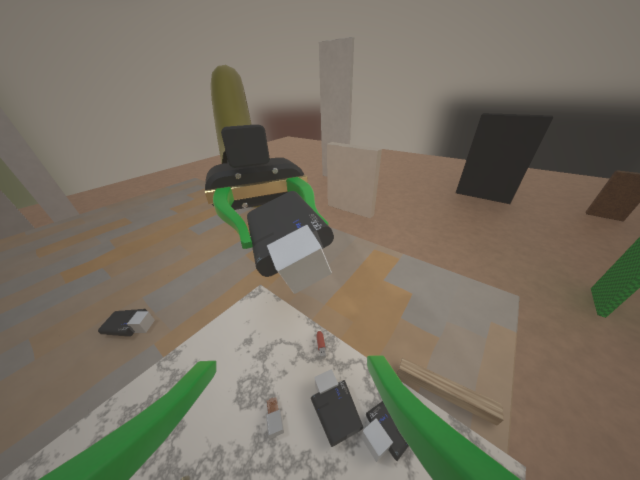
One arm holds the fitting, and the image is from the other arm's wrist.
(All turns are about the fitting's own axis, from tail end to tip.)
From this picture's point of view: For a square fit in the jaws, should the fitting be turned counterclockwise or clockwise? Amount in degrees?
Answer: 19° clockwise
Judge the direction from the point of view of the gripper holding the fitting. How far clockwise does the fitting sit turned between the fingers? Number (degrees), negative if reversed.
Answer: 19
